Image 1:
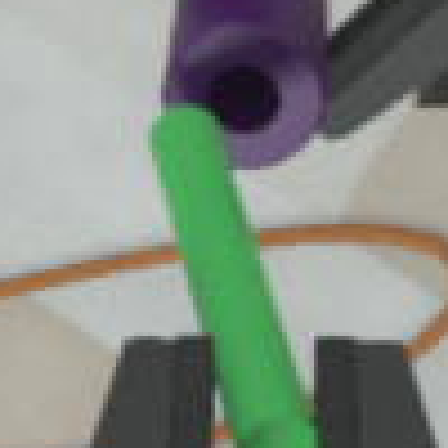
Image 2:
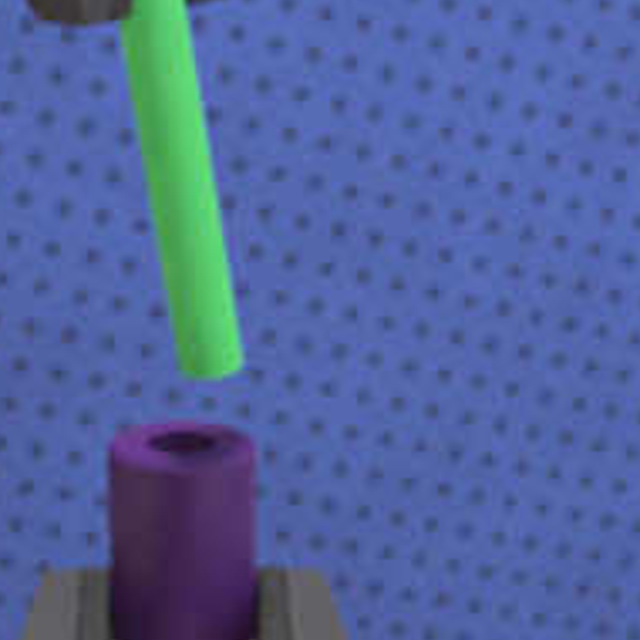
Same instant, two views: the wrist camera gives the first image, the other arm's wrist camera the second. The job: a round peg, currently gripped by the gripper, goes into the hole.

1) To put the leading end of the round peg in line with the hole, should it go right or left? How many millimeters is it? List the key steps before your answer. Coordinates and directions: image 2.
Leading end at [210, 365], hole at [181, 442]
Gap along the axis ≈ 5.3 mm
Pushed straight in, it lands at [211, 429]
Its miss has a component of 29.7 px right
Scale that way ≈ 12.84 px/mm
Offset = 29.7 / 12.84 = 2.3 mm
So: Left, 2.3 mm
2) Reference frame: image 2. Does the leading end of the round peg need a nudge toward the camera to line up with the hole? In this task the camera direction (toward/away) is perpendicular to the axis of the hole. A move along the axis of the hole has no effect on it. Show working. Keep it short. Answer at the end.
Image 2: leading end at [210, 365], hole at [181, 442]
Image 1: leading end at [183, 137], hole at [243, 100]
Let g be the gap along the axis, d the offset away from image 2's camera, and s the offset to the right in image 2
s ≈ 2.3 mm
In image 2 it looks 6.0 mm out along the axis: 0.95 g + 0.32 d = 6.0
In image 1 it looks -3.8 mm across the axis (right is positive): -0.68 d - 0.73 s = -3.8
Solving: g = 5.3 mm, d = 3.1 mm
So: Yes
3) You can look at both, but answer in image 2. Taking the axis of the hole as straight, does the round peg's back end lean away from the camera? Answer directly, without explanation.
No
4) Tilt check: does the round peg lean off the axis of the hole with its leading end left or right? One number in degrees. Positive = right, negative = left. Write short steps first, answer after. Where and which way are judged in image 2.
Leading end at [210, 365]
20 mm back along its center line: [169, 123]
If it were straight, that would be at [209, 110]
The difference has a component of 39.7 px left
At about 13.41 px/mm, that's 39.7 / 13.41 = 3.0 mm
Its back end leans asin(3.0 / 20) = 9° that way, so its leading end points right
So: 9
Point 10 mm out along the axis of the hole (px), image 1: [236, 166]
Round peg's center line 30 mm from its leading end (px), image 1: [254, 371]
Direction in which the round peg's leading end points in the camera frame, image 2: [0.17, 0.89, 0.41]
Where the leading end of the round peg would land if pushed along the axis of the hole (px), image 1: [188, 103]
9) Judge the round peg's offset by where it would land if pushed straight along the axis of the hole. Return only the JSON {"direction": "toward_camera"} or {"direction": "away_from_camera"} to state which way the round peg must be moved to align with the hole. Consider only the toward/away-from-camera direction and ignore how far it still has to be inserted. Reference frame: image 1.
{"direction": "toward_camera"}
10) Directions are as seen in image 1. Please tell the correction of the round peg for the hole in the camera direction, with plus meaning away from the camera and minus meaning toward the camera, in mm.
-0.8 mm
